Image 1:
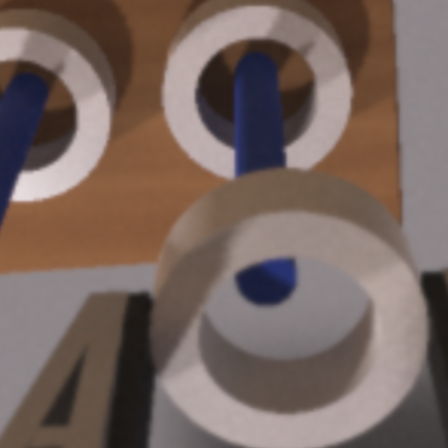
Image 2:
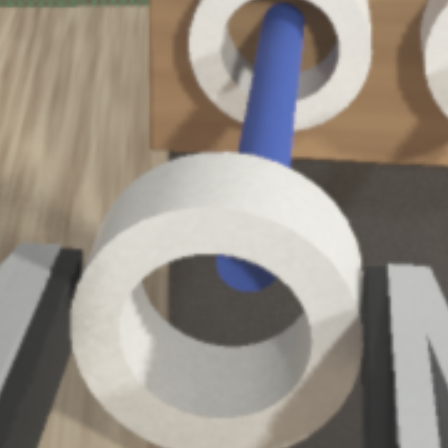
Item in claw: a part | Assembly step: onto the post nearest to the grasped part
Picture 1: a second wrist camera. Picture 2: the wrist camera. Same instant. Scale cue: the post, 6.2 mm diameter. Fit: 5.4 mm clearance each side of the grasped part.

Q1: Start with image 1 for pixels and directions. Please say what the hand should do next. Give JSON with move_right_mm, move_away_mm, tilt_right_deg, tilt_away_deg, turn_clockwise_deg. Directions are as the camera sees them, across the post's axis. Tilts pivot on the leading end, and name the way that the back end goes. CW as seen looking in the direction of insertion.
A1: {"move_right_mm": -1.9, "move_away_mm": -0.1, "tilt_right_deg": 0, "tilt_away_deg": 0, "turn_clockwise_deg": 0}
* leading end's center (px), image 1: (285, 286)
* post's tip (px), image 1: (266, 279)
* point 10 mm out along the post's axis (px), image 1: (268, 330)
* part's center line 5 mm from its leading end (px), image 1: (287, 311)
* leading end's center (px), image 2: (227, 271)
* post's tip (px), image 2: (248, 264)
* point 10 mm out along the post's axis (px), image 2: (238, 329)
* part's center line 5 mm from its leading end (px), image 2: (221, 303)
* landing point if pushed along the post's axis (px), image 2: (228, 262)
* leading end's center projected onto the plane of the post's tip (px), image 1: (285, 279)
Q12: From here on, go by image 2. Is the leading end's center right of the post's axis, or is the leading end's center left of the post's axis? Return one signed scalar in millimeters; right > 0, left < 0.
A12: -1.9
